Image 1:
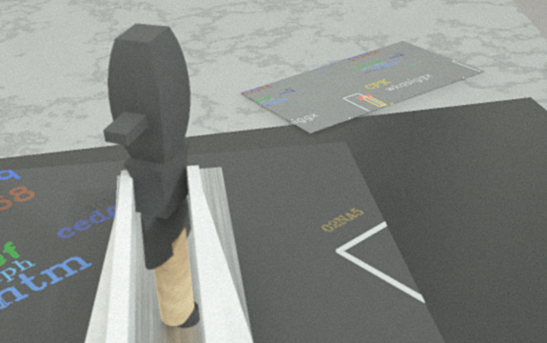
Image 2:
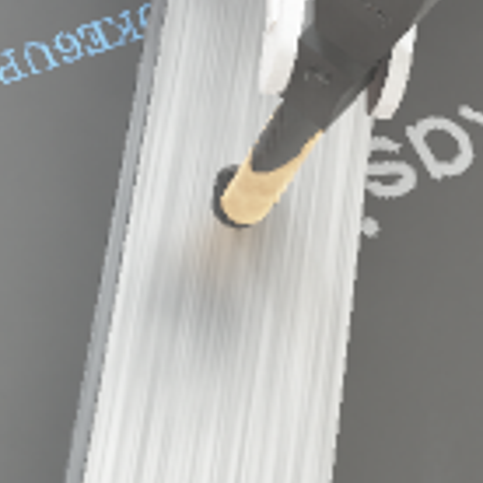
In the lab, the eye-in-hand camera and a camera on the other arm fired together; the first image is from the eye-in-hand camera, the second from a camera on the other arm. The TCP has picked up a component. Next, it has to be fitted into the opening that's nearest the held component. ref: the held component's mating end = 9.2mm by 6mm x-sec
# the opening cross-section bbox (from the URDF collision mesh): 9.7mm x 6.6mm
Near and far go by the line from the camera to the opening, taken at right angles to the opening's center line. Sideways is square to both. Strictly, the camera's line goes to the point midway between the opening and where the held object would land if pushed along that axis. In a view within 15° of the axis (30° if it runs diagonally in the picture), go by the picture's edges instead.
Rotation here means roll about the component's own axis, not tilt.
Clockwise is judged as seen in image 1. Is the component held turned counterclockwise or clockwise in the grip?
Clockwise
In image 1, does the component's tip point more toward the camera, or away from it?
Away
